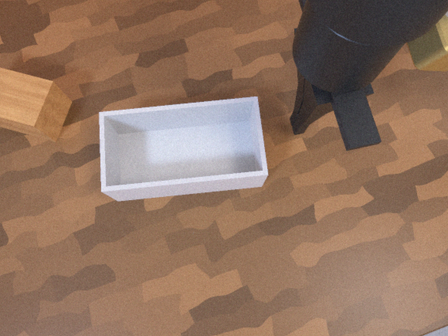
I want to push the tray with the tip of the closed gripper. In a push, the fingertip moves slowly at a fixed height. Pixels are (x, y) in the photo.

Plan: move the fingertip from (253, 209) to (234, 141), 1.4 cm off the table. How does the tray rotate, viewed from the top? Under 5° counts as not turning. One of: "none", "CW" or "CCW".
CCW
